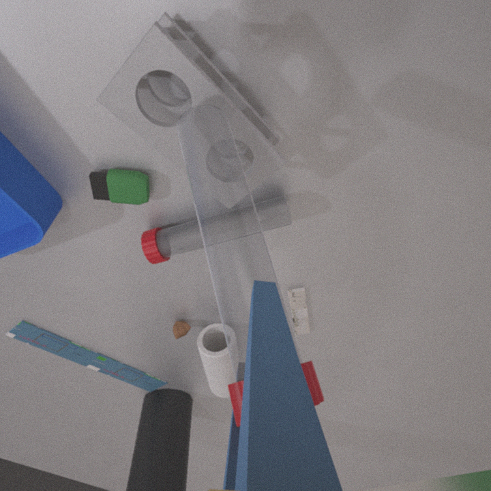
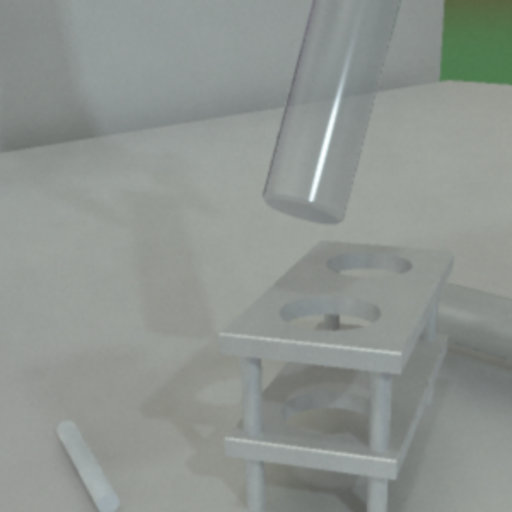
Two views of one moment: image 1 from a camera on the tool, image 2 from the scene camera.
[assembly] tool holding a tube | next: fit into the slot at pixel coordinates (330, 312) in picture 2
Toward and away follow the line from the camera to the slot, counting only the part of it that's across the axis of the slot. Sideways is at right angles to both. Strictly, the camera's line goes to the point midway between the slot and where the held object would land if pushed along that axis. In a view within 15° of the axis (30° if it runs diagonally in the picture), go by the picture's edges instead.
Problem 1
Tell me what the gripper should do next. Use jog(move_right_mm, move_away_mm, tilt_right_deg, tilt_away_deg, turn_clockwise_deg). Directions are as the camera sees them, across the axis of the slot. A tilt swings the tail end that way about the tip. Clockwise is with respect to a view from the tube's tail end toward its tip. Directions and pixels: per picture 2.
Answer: jog(6.9, -17.0, -15, -25, 0)
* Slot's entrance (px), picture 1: x=164, y=100
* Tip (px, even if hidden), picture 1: x=202, y=123
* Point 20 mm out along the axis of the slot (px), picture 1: x=157, y=116
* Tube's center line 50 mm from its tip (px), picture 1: x=231, y=229
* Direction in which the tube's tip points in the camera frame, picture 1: [-0.26, -0.90, 0.36]
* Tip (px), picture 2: x=302, y=212
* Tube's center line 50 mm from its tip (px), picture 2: x=352, y=19
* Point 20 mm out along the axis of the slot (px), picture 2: x=330, y=231
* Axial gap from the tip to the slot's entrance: 21 mm
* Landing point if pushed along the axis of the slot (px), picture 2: x=302, y=290
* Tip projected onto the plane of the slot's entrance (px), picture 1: x=204, y=106

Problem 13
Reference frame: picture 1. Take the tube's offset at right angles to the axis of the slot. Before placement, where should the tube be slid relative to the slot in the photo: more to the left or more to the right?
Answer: It should be slid more to the left.

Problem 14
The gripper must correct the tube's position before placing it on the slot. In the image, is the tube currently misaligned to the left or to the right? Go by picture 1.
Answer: To the right
